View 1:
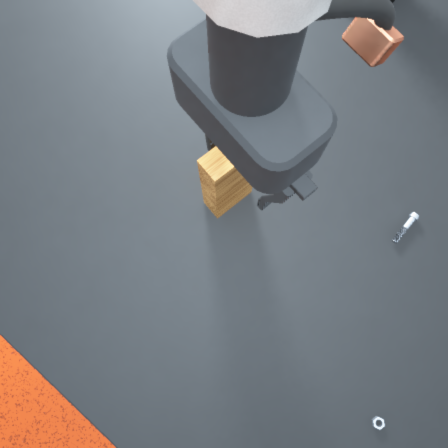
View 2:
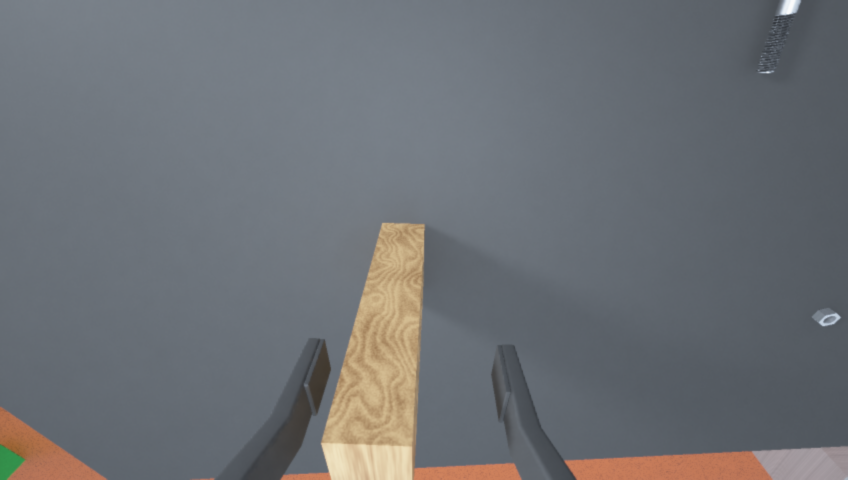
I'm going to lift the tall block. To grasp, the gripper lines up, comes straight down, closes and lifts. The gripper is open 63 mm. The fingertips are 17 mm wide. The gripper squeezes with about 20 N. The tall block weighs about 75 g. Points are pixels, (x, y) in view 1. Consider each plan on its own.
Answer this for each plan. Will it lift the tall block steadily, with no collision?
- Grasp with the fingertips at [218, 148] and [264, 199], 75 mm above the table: Yes
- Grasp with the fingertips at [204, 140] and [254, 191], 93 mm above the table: Yes
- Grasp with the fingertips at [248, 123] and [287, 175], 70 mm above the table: No
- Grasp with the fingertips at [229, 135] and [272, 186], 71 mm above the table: Yes
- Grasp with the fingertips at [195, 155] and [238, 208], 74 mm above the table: Yes
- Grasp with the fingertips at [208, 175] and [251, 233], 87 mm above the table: No
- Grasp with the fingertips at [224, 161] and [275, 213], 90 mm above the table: No
